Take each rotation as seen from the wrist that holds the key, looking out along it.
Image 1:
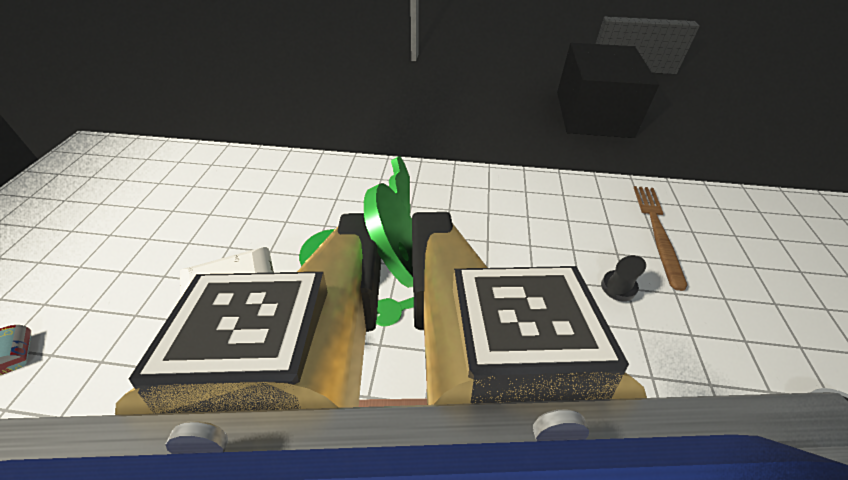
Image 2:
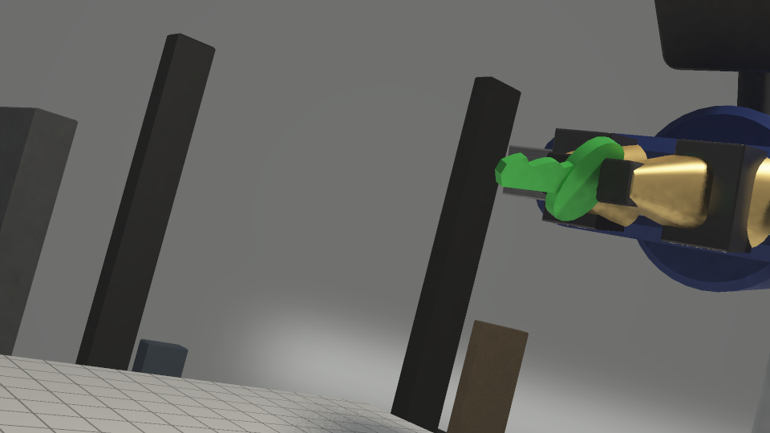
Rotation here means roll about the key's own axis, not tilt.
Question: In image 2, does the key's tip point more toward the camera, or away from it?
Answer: Toward
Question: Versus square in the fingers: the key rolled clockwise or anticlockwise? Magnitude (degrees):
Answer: Anticlockwise, 28°
